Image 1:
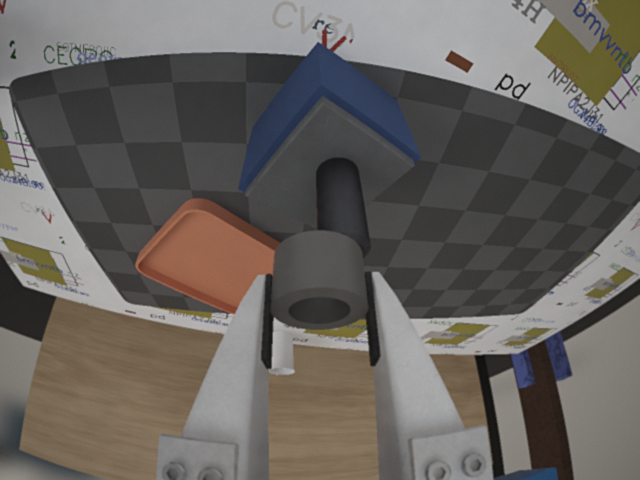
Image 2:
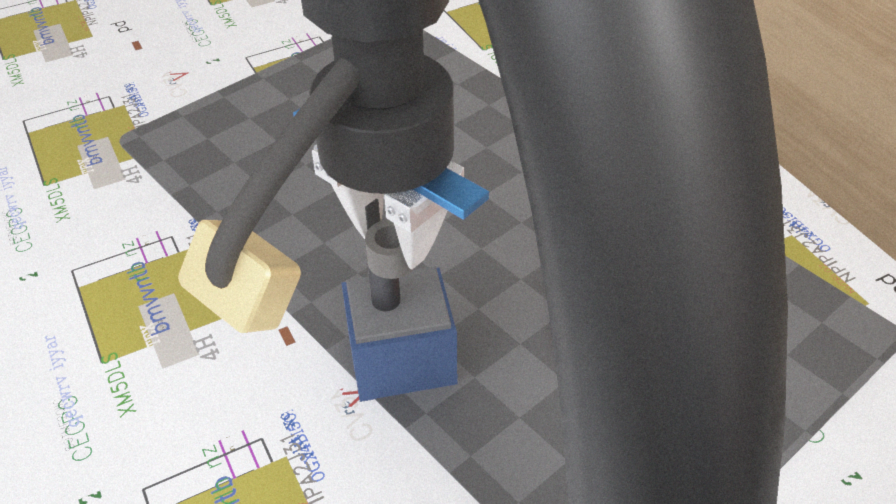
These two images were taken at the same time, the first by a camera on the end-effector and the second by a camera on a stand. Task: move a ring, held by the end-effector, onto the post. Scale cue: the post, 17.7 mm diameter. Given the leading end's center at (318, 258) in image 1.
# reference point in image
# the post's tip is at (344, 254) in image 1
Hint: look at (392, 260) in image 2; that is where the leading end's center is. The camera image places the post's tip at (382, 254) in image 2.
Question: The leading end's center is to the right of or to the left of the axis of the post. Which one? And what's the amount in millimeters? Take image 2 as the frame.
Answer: Right, 6 mm
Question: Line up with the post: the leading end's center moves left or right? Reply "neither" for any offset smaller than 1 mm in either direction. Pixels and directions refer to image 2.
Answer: Left
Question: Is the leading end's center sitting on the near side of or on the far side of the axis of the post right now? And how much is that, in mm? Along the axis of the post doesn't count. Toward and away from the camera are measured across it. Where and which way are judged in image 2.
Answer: Near side, 7 mm
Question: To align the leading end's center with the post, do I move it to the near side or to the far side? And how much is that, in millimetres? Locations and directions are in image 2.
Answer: Far side, 7 mm
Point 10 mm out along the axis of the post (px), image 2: (380, 242)
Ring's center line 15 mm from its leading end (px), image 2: (391, 242)
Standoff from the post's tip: 1 mm
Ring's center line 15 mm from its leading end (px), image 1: (319, 298)
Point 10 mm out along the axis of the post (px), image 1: (347, 280)
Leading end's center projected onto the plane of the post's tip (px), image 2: (392, 262)
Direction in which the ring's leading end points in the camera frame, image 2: [0.01, 0.70, 0.72]
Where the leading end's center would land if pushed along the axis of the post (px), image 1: (318, 254)
